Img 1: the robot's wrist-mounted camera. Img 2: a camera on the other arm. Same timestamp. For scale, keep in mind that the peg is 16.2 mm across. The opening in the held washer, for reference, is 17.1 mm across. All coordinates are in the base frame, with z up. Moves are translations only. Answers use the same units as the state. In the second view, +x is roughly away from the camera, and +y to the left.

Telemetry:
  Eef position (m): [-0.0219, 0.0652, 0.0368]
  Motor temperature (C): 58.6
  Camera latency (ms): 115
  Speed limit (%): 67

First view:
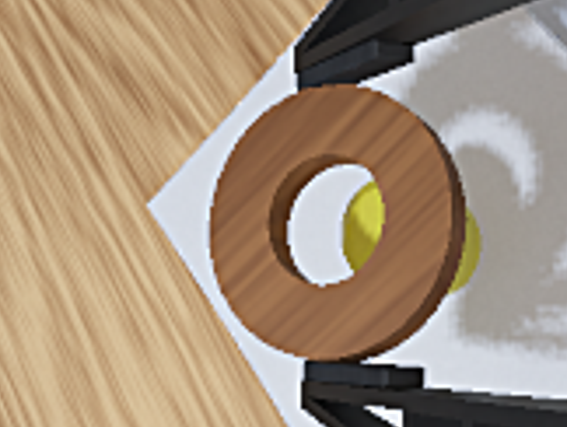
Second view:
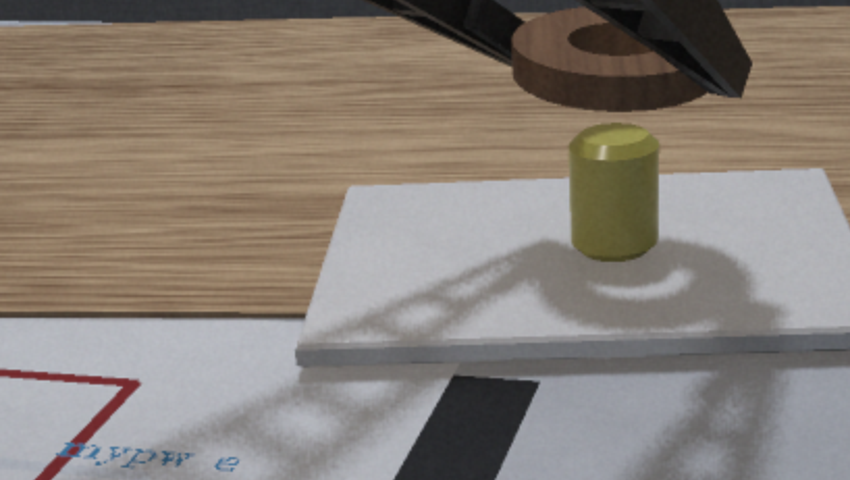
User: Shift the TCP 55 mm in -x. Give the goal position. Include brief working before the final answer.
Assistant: Now at [-0.0219, 0.0652, 0.0368]
Move by [-0.0550, 0.0000, 0.0000]
x: -0.0219 - 0.0550 = -0.0769
y: 0.0652 + 0.0000 = 0.0652
z: 0.0368 + 0.0000 = 0.0368
Answer: [-0.0769, 0.0652, 0.0368]
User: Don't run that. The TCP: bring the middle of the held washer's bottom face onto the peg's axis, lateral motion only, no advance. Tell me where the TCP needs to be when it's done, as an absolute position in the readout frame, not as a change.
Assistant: [-0.0238, 0.0655, 0.0368]
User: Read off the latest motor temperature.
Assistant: 58.6 C
